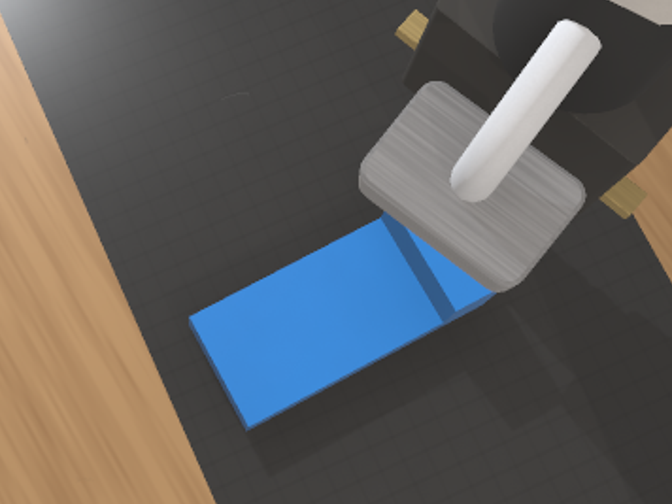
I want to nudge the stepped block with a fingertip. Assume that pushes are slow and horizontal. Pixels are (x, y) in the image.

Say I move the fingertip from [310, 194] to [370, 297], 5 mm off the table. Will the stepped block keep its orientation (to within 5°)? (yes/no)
no

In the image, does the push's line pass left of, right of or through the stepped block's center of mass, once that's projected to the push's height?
Right of it

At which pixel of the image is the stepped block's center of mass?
[360, 297]

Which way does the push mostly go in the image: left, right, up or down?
down
